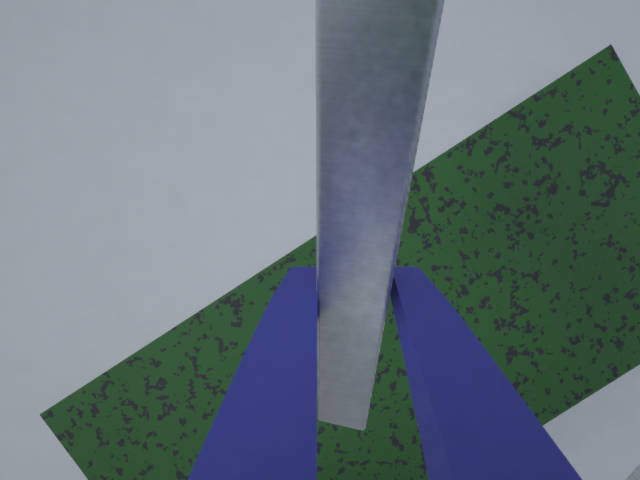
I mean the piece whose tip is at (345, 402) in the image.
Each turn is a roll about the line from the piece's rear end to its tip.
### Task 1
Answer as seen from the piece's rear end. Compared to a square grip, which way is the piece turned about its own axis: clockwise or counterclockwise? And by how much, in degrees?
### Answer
Clockwise, 13°
